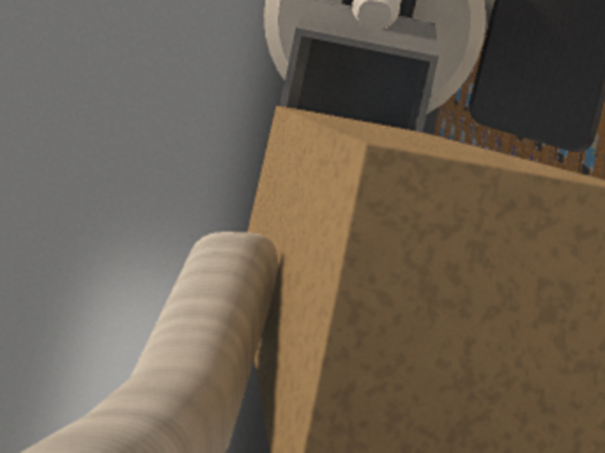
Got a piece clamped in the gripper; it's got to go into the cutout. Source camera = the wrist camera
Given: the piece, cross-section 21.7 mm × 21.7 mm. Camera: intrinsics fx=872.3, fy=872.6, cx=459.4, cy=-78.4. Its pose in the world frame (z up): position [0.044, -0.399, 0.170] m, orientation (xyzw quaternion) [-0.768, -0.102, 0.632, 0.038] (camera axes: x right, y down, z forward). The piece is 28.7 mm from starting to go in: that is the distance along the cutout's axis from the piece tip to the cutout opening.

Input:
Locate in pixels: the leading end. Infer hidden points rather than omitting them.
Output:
[335, 197]
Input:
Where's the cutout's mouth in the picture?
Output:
[352, 111]
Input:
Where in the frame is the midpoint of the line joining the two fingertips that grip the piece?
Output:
[423, 267]
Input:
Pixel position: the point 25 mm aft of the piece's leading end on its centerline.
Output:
[365, 225]
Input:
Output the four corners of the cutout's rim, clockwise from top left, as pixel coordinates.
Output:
[301, 35], [430, 61], [403, 186], [275, 162]
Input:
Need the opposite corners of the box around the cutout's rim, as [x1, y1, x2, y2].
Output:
[275, 35, 430, 186]
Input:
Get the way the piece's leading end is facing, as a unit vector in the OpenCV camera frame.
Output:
[-0.27, 0.17, 0.95]
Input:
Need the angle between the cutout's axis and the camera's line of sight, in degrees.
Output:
17.4
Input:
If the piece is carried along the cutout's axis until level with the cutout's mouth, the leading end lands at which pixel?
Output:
[350, 131]
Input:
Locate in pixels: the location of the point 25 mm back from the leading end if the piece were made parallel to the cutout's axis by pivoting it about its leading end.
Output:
[314, 285]
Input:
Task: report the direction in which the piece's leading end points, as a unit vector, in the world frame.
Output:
[-0.96, -0.29, 0.04]
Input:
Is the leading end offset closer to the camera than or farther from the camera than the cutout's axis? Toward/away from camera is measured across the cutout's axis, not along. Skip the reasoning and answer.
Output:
farther
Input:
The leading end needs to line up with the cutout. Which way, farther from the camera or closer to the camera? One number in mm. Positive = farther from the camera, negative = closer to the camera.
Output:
-3
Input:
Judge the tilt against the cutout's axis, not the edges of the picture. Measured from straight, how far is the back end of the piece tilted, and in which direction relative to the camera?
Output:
17.2°, toward the camera
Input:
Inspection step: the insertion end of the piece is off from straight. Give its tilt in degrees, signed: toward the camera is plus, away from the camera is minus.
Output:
-17.2°
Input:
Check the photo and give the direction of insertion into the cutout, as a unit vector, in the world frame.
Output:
[-0.99, 0.00, -0.13]
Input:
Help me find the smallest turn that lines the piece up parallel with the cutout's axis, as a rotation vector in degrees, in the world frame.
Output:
[2, -10, -17]
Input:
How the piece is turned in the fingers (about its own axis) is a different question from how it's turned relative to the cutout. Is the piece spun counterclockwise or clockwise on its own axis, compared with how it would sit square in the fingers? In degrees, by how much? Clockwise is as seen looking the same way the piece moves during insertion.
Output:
9.3° clockwise
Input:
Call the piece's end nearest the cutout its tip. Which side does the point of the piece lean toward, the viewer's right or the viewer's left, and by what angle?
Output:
The viewer's left, 9.3°
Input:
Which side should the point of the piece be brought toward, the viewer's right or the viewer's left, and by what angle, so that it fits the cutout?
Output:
The viewer's right, 9.3°
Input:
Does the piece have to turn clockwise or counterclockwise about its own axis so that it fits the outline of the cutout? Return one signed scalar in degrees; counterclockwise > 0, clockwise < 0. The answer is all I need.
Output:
1.2
